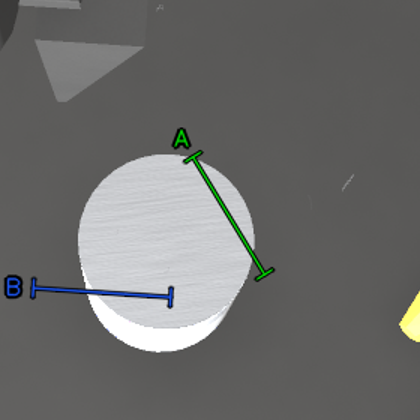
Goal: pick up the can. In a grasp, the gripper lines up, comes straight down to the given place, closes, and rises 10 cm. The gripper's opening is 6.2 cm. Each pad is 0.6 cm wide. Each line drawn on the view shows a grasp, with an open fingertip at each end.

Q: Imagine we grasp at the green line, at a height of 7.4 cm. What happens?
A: It slips out as the fingers close.
